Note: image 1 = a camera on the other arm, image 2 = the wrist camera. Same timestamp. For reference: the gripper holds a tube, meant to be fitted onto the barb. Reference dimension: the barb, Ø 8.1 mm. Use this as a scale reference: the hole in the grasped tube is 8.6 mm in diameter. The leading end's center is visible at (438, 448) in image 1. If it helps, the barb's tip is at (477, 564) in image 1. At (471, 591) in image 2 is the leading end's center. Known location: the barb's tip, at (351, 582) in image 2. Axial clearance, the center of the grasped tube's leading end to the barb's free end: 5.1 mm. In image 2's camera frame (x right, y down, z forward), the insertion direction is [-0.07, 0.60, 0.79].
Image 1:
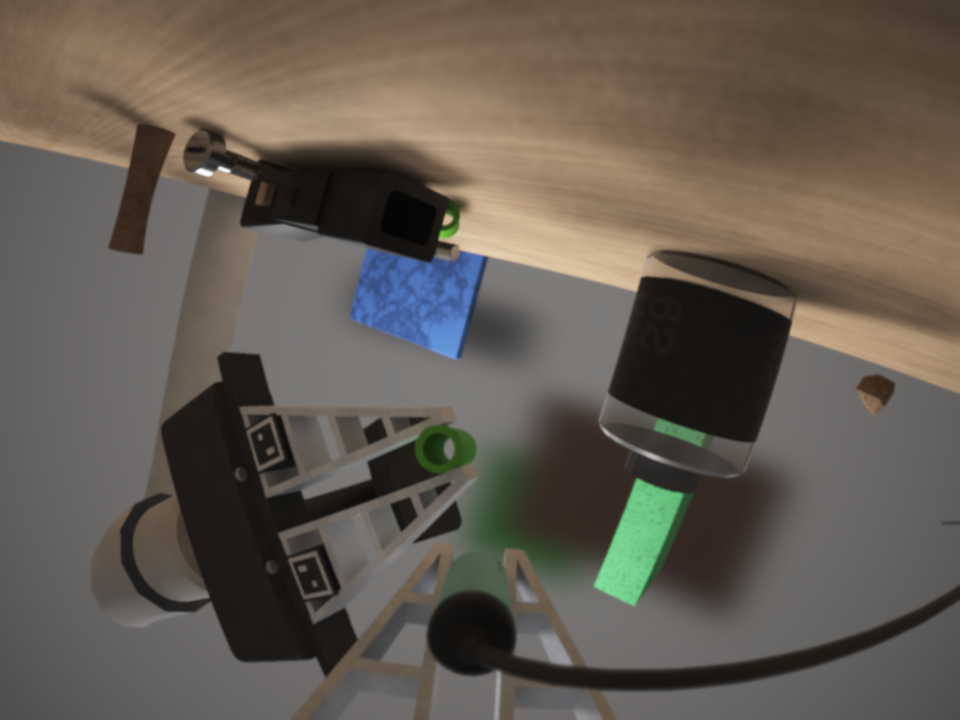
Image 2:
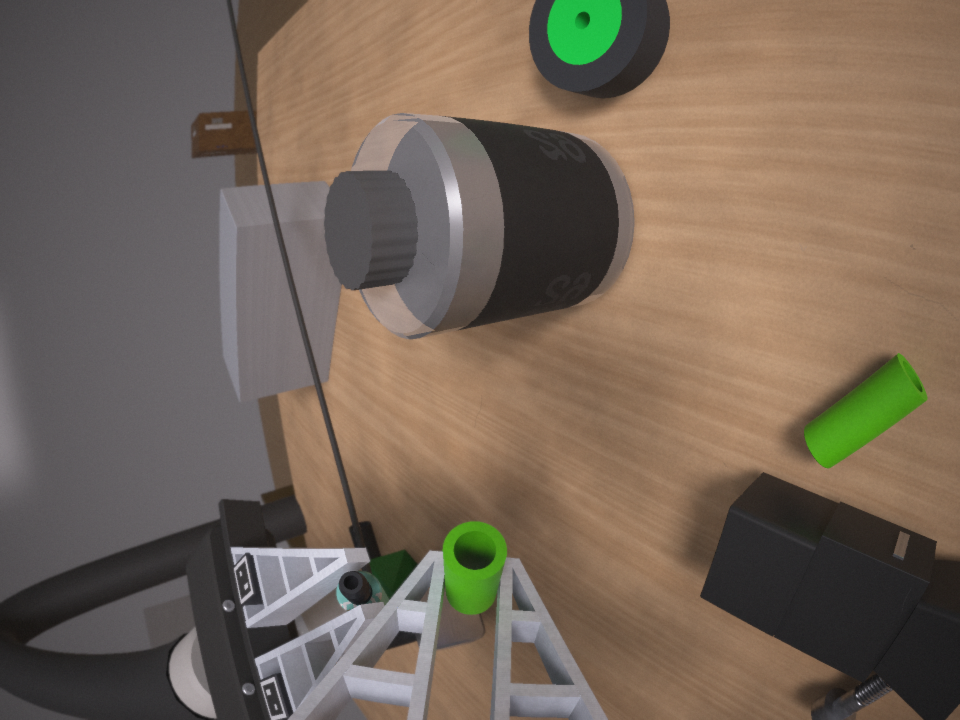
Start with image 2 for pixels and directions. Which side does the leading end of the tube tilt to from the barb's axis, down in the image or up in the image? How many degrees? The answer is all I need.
Down, 5°

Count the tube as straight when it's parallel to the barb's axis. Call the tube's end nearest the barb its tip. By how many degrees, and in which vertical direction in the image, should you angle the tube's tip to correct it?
5° up

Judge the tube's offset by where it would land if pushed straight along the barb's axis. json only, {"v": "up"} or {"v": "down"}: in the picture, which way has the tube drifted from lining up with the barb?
{"v": "down"}

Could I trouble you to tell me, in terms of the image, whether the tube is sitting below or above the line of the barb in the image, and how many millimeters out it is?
Below, 1.6 mm

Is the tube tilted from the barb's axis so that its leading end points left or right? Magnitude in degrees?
Right, 2°
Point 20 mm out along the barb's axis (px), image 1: (479, 549)
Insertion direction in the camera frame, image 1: [-0.02, -0.18, -0.98]
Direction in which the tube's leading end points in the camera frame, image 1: [-0.12, -0.18, -0.98]
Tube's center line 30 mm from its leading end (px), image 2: (474, 551)
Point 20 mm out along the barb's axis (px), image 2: (337, 565)
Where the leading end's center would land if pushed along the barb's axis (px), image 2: (469, 594)
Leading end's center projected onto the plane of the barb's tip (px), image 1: (436, 449)
